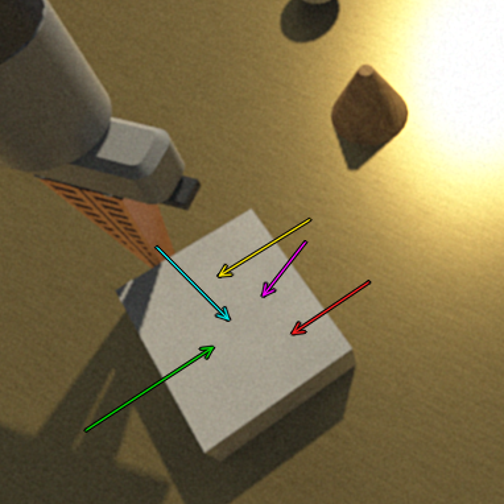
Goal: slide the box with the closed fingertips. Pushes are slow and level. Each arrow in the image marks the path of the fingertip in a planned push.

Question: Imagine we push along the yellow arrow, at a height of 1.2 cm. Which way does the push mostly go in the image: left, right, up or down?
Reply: left

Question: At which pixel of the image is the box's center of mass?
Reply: [236, 327]

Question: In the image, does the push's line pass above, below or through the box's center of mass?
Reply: Above it

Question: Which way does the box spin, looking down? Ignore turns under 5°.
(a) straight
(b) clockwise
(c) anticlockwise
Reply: c
